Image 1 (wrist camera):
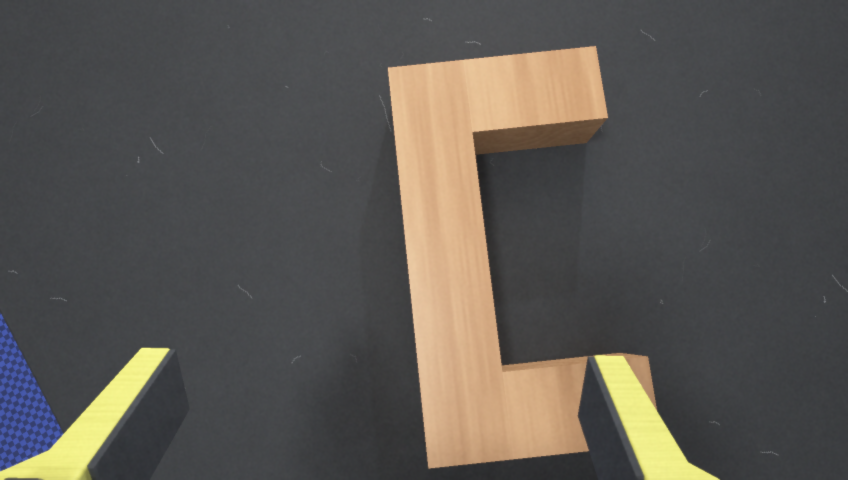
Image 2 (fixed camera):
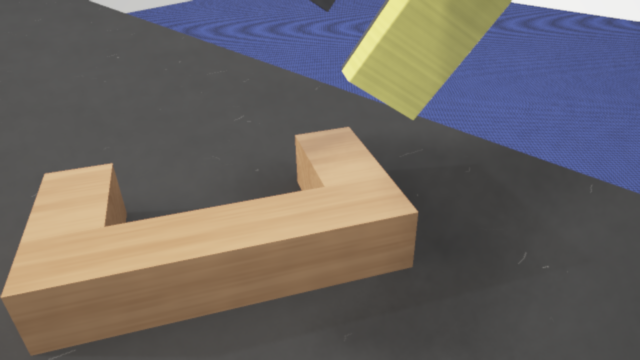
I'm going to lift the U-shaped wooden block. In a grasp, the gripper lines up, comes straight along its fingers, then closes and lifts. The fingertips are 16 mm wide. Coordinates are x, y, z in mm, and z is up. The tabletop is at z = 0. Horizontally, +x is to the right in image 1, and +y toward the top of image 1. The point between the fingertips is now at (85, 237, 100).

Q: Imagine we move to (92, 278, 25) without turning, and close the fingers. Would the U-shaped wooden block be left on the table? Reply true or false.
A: false

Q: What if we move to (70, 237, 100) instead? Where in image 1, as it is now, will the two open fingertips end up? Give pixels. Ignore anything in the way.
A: (111, 379) and (508, 386)

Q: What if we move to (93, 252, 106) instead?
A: (211, 308) and (621, 314)

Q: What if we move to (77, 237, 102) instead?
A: (138, 380) and (540, 386)
